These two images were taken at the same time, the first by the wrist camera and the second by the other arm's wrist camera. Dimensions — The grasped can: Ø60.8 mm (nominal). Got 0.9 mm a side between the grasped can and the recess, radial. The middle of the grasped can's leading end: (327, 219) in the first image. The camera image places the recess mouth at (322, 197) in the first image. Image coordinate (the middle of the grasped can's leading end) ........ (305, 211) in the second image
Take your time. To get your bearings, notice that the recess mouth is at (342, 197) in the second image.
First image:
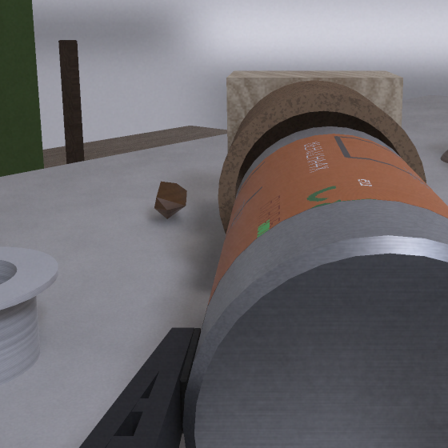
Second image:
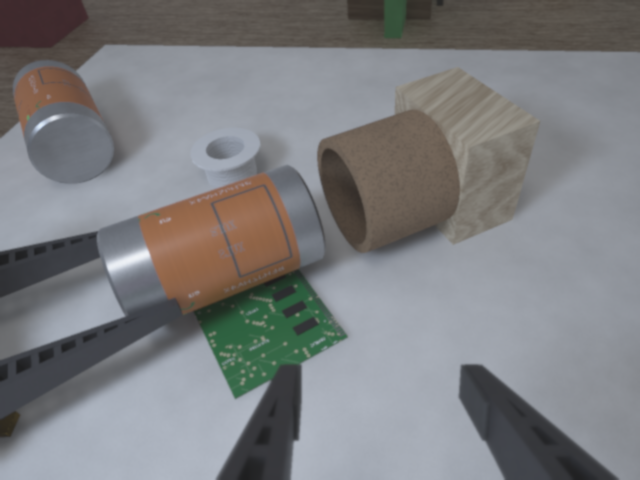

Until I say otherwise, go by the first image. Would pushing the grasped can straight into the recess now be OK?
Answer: Yes. It's lined up and straight, so guide it straight in.
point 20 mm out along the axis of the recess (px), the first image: (326, 213)
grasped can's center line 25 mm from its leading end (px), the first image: (334, 244)
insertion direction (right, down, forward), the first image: [0.00, -0.20, 0.98]
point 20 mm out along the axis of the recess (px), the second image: (313, 207)
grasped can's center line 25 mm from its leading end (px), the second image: (267, 225)
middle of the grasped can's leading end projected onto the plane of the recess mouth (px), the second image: (342, 197)
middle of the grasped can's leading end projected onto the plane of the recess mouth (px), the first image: (322, 199)
